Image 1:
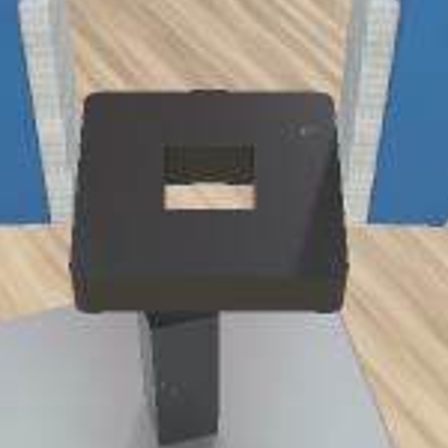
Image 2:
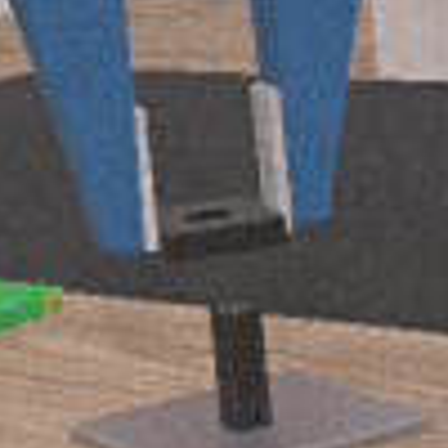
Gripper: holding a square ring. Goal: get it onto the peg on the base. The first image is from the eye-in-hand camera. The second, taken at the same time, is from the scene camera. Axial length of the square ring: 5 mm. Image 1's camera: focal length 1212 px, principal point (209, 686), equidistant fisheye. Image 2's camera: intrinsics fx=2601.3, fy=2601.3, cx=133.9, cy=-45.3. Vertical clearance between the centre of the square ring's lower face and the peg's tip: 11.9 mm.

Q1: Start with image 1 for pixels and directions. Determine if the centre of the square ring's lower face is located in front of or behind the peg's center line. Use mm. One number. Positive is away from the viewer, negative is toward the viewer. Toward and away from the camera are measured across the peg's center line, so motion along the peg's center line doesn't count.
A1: -1

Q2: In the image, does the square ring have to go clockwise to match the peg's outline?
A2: No.

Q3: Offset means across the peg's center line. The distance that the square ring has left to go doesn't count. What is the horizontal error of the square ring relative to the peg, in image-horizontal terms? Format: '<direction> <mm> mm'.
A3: right 3 mm

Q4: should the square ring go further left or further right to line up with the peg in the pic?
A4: further left
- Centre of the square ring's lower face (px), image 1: (209, 215)
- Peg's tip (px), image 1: (176, 296)
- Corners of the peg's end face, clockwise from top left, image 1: (134, 277), (201, 263), (219, 315), (150, 330)
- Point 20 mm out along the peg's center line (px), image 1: (170, 144)
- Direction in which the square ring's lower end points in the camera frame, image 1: [0.00, 0.34, 0.94]
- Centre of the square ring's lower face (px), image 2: (210, 242)
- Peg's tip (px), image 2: (235, 308)
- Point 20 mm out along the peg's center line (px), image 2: (223, 194)
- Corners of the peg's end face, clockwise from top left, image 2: (209, 309), (240, 301), (261, 307), (229, 315)
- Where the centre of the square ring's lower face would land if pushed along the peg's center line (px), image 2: (217, 310)
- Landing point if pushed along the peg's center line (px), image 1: (209, 300)
